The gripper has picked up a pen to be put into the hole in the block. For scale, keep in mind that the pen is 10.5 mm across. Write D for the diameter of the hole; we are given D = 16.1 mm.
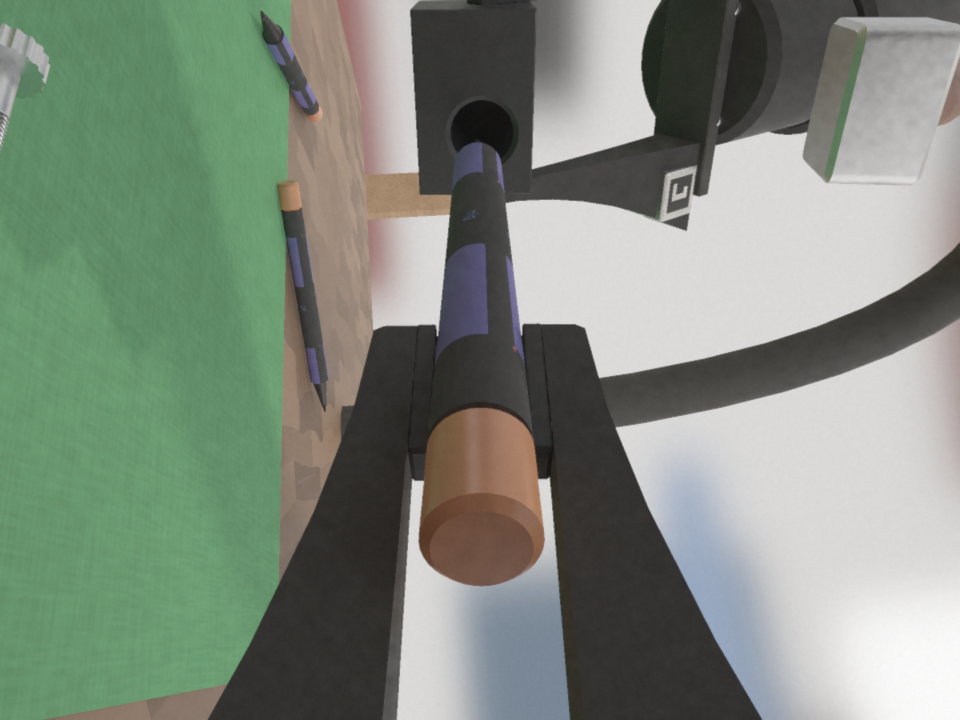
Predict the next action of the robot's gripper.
It's lined up and straight, so slide it straight in.
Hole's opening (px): [482, 134]
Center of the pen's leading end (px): [477, 141]
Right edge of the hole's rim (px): [513, 134]
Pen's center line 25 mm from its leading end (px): [477, 169]
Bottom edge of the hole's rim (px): [482, 166]
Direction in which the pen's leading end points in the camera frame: [-0.01, -0.51, 0.86]
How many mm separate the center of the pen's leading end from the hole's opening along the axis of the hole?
Unclear from nearly end-on: about 0 to 15 mm. A look from the side would help.
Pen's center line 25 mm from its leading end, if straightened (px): [477, 169]
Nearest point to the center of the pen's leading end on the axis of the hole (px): [482, 136]
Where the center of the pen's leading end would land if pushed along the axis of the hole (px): [477, 140]
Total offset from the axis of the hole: 1.9 mm
